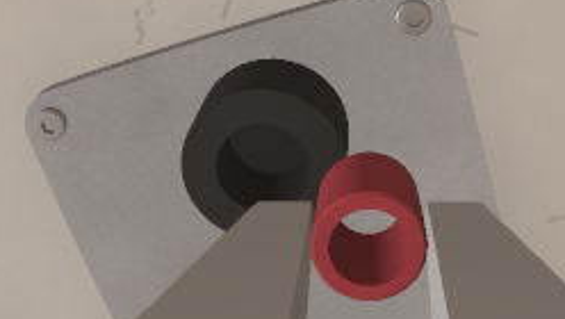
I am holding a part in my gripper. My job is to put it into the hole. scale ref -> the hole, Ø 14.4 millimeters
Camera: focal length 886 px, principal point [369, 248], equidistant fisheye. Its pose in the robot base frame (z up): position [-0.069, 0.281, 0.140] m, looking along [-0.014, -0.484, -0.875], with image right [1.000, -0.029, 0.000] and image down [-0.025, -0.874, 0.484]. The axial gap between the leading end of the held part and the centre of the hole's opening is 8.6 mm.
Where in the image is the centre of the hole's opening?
[263, 168]
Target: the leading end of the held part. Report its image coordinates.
[368, 200]
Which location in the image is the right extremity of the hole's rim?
[310, 174]
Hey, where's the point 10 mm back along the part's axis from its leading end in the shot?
[368, 223]
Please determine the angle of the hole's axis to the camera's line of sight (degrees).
24.7
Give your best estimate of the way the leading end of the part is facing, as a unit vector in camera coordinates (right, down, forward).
[-0.01, -0.35, 0.94]
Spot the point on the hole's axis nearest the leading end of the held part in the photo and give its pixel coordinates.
[256, 193]
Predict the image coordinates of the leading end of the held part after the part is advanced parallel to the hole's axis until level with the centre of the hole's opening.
[368, 175]
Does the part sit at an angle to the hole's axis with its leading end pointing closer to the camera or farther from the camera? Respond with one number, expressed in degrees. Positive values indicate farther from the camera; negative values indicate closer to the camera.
8.7
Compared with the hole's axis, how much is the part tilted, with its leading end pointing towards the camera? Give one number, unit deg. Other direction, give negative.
-8.7
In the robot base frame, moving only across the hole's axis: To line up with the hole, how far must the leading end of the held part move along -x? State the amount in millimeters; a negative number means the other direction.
15.7
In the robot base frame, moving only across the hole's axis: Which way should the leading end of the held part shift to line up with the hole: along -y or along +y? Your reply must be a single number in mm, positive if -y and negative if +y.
-1.7
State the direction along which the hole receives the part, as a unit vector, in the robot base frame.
[0.00, 0.00, -1.00]
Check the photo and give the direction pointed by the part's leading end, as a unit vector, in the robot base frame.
[-0.01, -0.15, -0.99]
